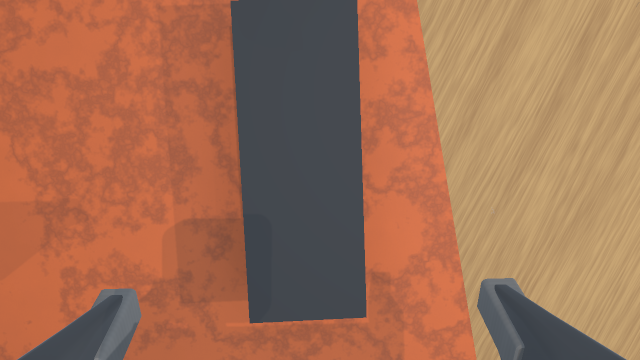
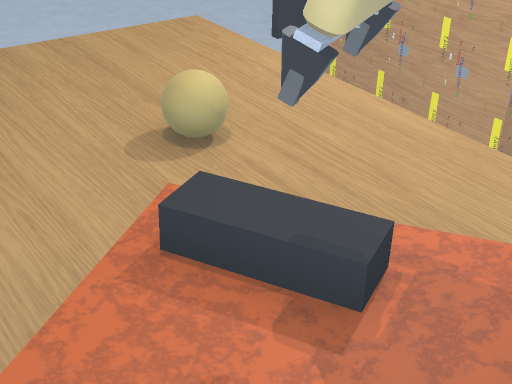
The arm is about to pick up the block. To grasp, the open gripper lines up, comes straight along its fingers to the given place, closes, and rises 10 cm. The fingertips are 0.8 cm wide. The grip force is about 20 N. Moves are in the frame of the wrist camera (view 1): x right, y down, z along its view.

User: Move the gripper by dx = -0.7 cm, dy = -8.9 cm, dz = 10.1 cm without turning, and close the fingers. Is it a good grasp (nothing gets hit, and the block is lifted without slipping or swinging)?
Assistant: No

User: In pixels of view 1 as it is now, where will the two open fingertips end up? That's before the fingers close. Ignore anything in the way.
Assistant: (200, 72) and (397, 69)

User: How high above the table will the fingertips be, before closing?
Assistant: 4.7 cm
